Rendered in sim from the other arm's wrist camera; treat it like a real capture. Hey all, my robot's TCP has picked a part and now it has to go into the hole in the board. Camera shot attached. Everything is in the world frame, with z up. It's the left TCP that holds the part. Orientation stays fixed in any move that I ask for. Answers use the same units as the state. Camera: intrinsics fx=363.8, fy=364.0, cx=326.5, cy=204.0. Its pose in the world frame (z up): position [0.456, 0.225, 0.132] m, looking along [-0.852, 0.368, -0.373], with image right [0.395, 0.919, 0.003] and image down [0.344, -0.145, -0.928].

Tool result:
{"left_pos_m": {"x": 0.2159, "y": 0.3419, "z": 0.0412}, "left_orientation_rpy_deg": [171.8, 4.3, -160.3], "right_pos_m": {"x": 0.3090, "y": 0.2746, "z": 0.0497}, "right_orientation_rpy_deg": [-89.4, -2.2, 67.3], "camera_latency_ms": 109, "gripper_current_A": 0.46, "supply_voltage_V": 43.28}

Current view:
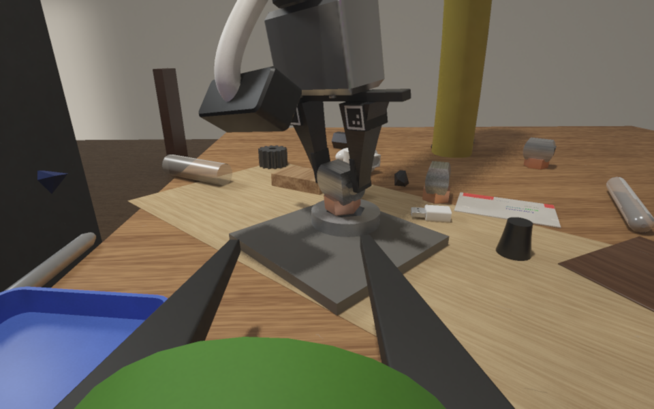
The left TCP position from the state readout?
{"x": 0.2159, "y": 0.3419, "z": 0.0412}
